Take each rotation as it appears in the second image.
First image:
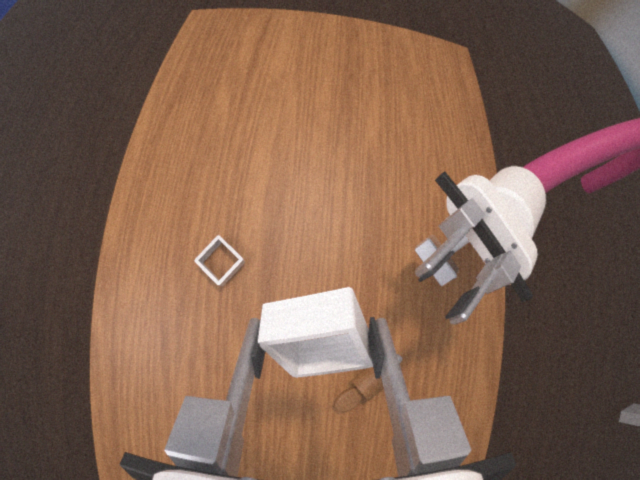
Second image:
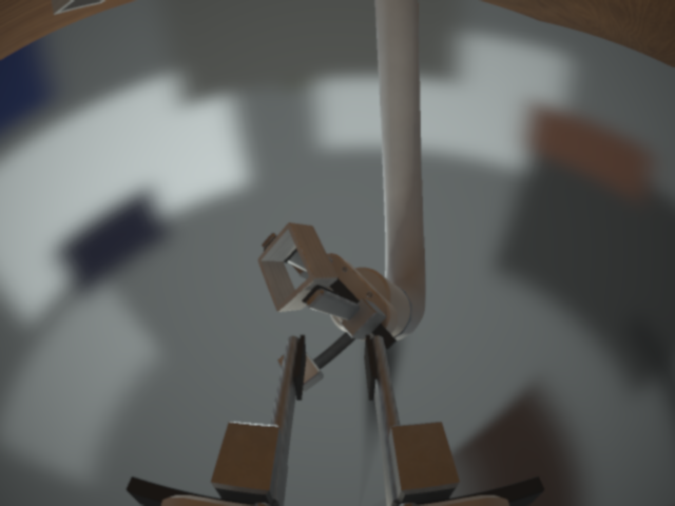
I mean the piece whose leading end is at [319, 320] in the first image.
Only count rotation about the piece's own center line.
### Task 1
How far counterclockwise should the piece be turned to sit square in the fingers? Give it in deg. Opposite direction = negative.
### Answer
+18

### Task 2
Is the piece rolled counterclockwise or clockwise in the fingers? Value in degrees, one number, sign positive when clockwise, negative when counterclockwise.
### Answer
+18
